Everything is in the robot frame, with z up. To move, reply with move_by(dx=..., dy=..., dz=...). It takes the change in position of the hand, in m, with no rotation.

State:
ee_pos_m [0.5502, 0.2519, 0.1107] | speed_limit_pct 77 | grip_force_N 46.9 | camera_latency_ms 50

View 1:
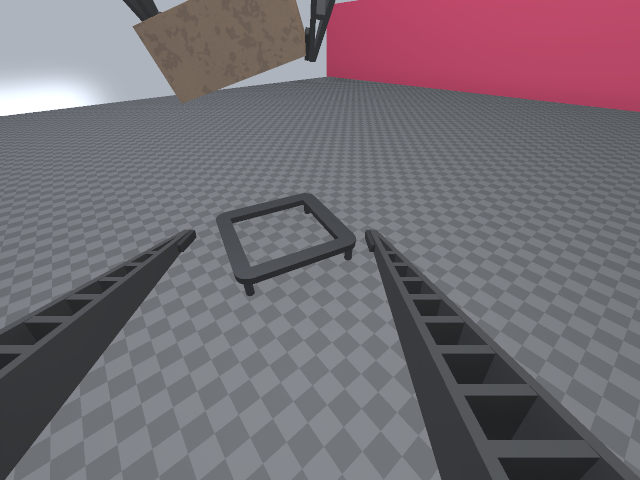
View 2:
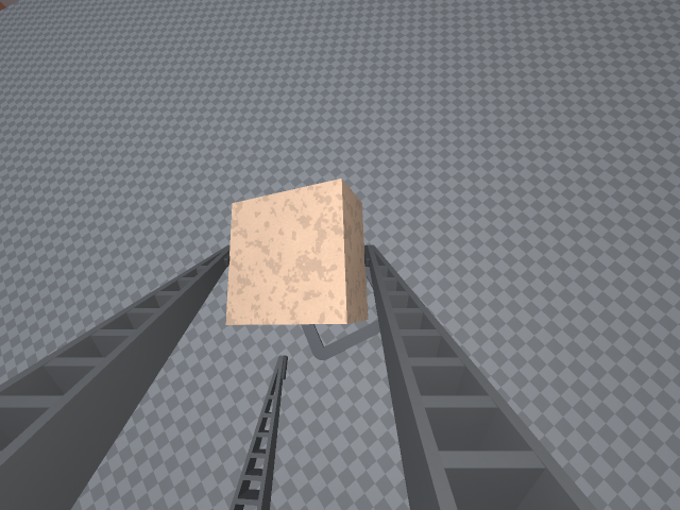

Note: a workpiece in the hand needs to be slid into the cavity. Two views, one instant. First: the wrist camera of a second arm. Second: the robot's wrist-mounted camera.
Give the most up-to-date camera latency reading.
50 ms
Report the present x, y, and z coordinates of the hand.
[0.5502, 0.2519, 0.1107]
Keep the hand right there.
move_by(dx=0.0000, dy=0.0000, dz=0.0000)
